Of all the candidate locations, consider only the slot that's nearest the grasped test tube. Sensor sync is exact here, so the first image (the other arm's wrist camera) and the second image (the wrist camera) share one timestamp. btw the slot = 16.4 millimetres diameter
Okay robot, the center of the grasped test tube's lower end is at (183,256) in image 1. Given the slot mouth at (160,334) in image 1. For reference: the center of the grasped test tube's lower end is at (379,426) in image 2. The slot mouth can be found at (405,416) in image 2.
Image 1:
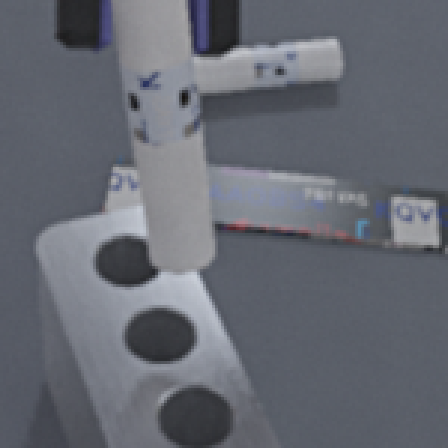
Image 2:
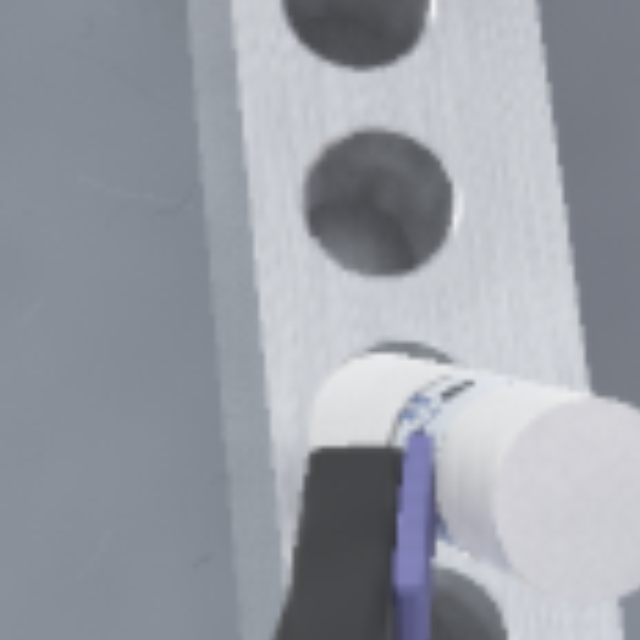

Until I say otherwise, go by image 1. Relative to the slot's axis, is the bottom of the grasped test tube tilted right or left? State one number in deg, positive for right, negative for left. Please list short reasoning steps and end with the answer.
Bottom at (183,256)
50 mm back along its center line: (155,47)
If it were straight, that would be at (194,76)
The difference has a component of 41.8 px left
At about 5.26 px/mm, that's 41.8 / 5.26 = 7.9 mm
Its top leans asin(7.9 / 50) = 9° that way, so its bottom points right
=> 9
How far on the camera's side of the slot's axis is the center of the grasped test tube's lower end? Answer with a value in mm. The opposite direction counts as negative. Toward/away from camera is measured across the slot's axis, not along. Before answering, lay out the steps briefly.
Image 1: bottom at (183,256), slot at (160,334)
Image 2: bottom at (379,426), slot at (405,416)
Let g be the gap along the axis, d the offset away from image 1's camera, and s the offset to the right in image 1
s ≈ 4.1 mm
In image 1 it looks 16.9 mm out along the axis: 0.62 g + 0.78 d - 0.01 s = 16.9
In image 2 it looks -2.3 mm out along the axis: 0.23 g - 0.89 d - 0.4 s = -2.3
Solving: g = 19.9 mm, d = 5.9 mm
=> -5.9
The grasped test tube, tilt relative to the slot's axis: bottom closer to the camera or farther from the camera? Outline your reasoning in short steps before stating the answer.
If it were straight, the grasped test tube would be seen about 42° from end-on
It's seen about 55° from end-on
Its top leans 55 - 42 = 13° farther from the camera, so its bottom points closer to the camera
=> closer
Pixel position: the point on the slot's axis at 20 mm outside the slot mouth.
(163,275)
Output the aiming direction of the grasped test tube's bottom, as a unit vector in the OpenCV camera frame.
[0.12, 0.82, 0.57]
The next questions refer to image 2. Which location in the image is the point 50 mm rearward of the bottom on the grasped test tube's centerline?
(530,479)
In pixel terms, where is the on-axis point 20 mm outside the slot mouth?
(436,379)
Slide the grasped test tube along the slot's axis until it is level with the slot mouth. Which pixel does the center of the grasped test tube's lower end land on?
(352,460)
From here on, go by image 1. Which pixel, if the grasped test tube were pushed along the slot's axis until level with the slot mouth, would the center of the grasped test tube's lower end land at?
(179,314)
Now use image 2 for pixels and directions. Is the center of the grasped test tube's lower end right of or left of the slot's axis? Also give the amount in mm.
left, 5.4 mm
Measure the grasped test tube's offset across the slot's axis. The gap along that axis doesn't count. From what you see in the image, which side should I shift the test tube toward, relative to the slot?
The right
